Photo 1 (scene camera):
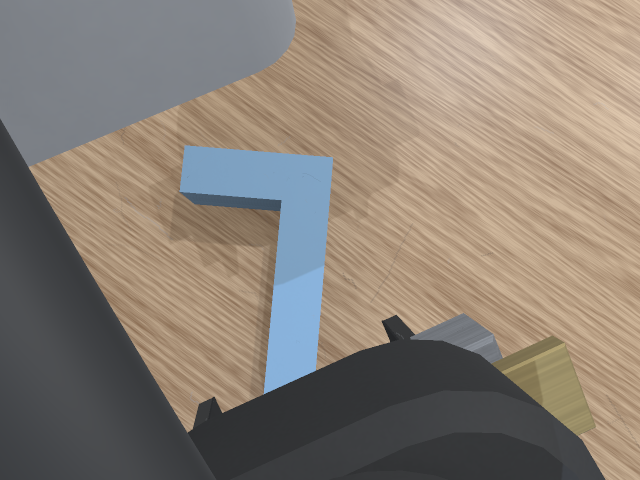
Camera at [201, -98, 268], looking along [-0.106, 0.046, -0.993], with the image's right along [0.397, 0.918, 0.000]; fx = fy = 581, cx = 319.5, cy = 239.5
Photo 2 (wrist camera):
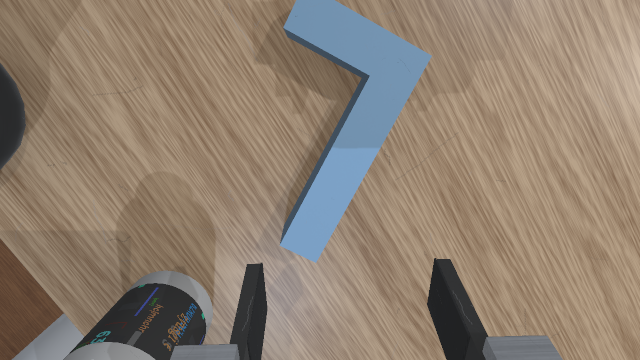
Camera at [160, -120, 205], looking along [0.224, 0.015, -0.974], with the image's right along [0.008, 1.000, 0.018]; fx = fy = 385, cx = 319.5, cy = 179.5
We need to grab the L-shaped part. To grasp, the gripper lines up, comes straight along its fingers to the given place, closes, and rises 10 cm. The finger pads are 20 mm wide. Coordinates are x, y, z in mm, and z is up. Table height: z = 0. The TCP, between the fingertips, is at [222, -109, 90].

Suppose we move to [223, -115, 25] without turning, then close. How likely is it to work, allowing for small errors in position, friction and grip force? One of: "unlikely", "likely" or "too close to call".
too close to call

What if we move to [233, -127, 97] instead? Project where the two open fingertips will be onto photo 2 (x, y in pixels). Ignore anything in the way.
[209, 330] and [381, 325]
